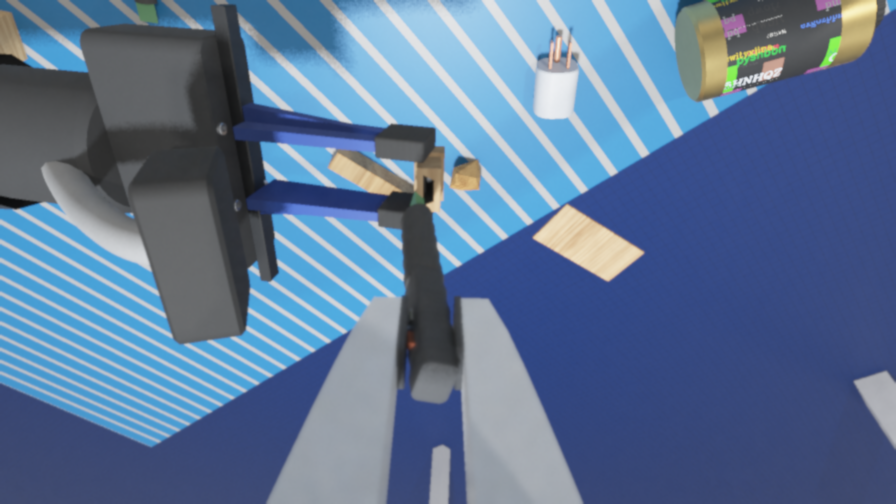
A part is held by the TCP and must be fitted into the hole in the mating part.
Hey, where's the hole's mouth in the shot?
(428, 191)
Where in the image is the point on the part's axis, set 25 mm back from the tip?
(418, 236)
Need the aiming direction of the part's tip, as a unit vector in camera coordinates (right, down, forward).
[-0.11, -0.50, 0.86]
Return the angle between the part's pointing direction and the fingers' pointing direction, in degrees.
5
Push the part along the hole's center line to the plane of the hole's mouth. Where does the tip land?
(415, 200)
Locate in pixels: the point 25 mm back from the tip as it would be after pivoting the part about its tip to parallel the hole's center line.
(412, 236)
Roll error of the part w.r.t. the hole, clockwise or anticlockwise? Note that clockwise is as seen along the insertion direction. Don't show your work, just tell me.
Clockwise
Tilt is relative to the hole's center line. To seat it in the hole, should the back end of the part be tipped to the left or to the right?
left
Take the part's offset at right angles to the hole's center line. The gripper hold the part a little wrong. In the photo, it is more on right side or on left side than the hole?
Left side
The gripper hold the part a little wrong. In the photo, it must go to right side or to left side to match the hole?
Right side
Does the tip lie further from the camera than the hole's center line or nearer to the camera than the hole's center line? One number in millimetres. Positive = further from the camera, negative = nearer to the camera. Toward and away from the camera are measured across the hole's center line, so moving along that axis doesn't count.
4.6
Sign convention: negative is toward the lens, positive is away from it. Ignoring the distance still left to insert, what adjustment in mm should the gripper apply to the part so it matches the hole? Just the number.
-4.6
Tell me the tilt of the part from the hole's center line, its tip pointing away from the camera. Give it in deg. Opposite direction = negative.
1
